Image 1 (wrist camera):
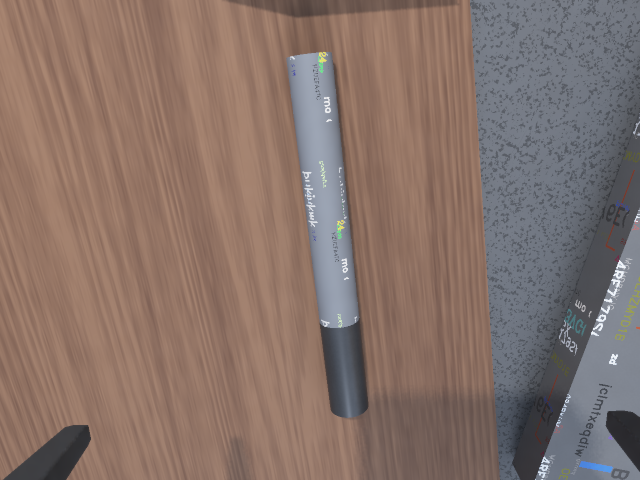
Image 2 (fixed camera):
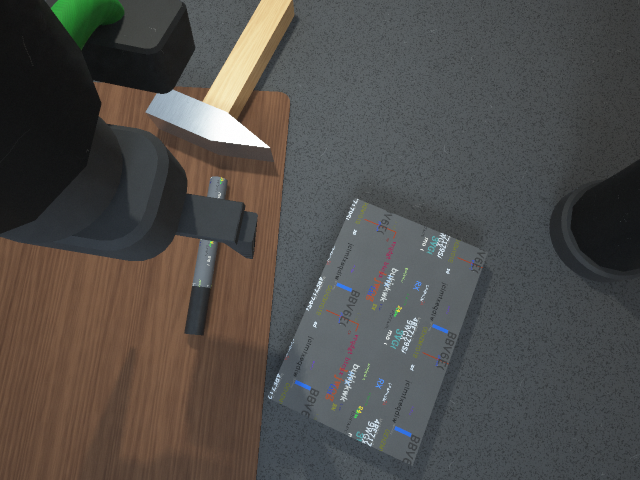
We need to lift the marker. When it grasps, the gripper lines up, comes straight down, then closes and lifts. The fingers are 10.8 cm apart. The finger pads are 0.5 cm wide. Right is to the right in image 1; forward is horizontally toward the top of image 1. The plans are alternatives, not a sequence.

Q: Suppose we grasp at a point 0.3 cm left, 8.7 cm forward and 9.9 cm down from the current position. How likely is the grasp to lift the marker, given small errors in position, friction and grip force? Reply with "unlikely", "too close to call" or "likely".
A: unlikely

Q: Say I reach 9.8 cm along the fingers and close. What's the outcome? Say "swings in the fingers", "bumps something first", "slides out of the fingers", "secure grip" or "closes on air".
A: secure grip

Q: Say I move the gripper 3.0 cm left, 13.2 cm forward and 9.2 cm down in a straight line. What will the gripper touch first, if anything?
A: The hammer

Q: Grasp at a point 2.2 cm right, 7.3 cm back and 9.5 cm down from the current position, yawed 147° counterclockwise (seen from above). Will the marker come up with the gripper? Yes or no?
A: No

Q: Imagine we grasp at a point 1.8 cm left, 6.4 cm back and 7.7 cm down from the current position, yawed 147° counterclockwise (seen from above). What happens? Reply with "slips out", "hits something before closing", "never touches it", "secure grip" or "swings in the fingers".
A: never touches it

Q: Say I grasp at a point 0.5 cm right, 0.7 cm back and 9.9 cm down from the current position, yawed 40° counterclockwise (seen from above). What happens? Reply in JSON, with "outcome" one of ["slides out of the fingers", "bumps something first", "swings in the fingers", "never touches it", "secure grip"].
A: {"outcome": "secure grip"}

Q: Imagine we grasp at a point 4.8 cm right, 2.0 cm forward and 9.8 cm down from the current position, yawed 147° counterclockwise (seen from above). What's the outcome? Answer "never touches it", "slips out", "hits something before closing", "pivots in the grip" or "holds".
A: hits something before closing

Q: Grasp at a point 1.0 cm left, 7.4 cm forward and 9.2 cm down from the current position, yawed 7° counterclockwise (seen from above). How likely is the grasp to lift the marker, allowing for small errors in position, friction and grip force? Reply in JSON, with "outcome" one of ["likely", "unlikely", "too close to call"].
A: {"outcome": "too close to call"}
